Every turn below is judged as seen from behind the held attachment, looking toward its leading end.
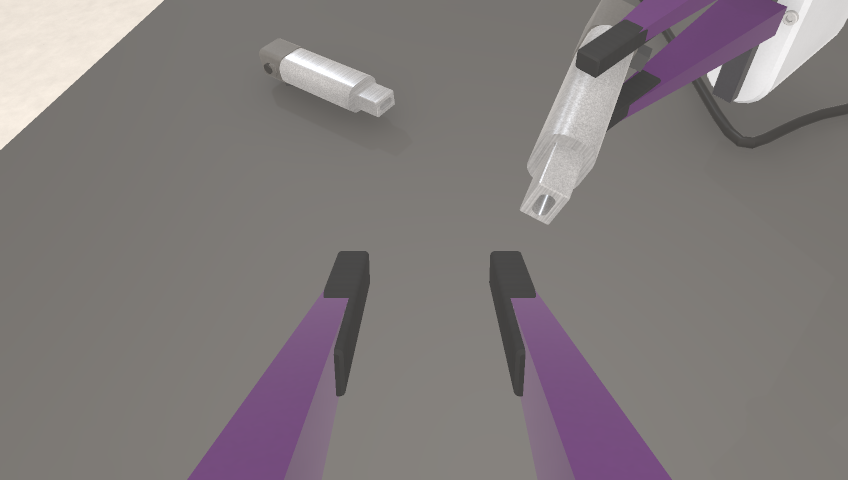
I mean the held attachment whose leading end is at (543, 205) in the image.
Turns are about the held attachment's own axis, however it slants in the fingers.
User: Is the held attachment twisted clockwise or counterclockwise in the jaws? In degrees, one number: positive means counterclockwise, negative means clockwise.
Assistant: 20
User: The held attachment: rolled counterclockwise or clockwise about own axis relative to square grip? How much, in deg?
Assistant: 20° counterclockwise
